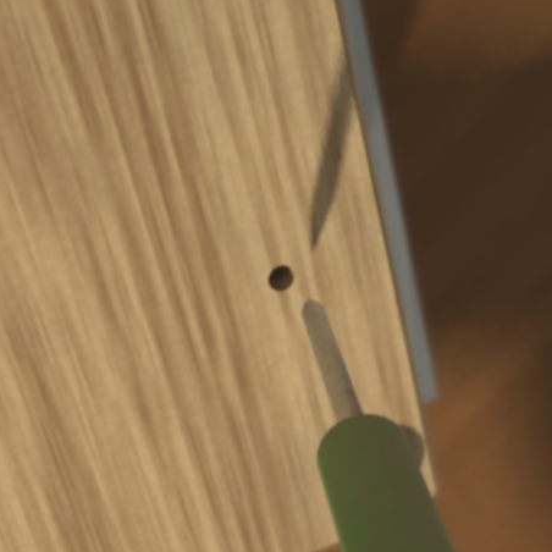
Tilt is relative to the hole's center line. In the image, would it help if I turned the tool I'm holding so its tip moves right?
No
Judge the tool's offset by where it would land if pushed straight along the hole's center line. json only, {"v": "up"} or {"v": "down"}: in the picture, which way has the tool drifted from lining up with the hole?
{"v": "down"}
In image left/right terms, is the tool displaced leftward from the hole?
No
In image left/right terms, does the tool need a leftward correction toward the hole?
Yes
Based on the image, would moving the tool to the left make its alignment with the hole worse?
No
